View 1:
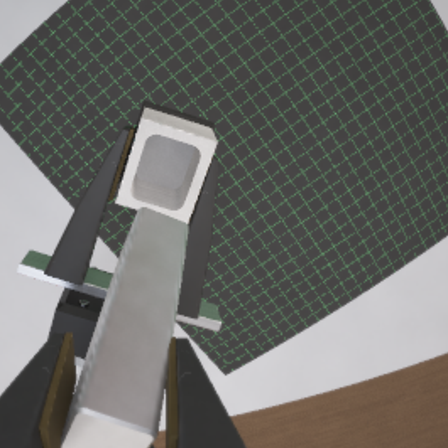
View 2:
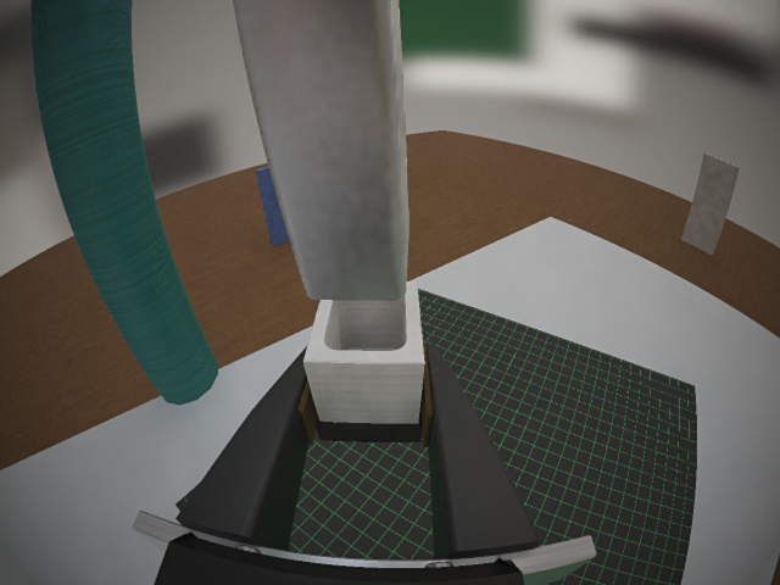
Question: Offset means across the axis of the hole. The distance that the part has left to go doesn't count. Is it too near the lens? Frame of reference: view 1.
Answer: No
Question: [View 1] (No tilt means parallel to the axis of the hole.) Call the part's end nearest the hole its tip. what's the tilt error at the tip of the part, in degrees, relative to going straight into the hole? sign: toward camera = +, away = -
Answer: +9.2°
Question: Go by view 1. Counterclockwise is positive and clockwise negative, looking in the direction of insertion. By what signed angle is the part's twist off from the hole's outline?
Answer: -3.6°
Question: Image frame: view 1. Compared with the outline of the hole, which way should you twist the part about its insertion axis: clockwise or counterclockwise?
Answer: Twist it counterclockwise.
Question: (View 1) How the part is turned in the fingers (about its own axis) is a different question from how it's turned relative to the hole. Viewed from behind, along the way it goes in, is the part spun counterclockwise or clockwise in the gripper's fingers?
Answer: clockwise
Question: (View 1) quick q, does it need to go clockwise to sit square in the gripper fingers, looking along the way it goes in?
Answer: no
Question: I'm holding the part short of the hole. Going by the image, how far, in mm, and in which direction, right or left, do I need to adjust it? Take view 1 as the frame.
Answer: 3 mm, right
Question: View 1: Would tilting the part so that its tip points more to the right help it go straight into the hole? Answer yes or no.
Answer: no
